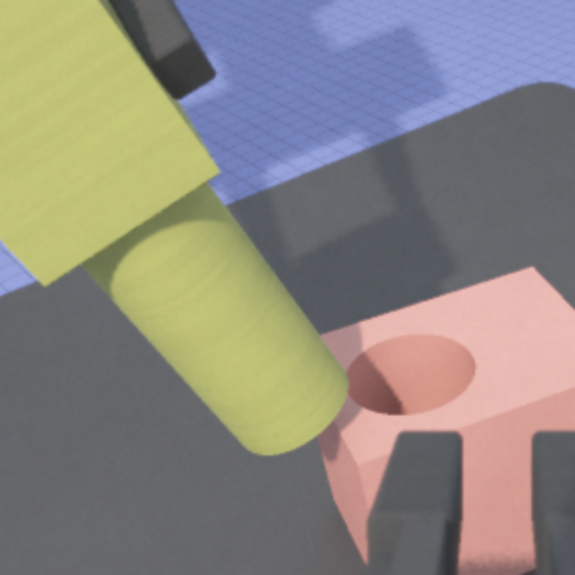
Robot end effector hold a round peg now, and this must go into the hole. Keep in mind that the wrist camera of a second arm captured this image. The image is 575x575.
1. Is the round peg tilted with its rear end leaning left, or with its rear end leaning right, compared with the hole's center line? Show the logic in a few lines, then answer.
Leading end at (292, 405)
50 mm back along its center line: (161, 242)
If it were straight, that would be at (238, 211)
The difference has a component of 82.4 px left
At about 5.17 px/mm, that's 82.4 / 5.17 = 15.9 mm
Its rear end leans asin(15.9 / 50) = 19° that way, so its leading end points right
Answer: left
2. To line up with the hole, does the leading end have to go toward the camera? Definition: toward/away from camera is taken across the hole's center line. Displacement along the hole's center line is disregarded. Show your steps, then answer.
Leading end at (292, 405), hole at (410, 372)
Gap along the axis ≈ 6.5 mm
Pushed straight in, it lands at (298, 426)
Its miss has a component of 29.0 px toward the camera
Scale that way ≈ 2.54 px/mm
Offset = 29.0 / 2.54 = 11.4 mm
Answer: no
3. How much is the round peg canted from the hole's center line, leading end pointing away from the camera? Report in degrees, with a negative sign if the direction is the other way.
2
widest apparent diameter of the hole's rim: 132 px
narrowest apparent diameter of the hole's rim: 79 px
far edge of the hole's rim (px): (399, 336)
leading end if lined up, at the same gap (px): (406, 351)
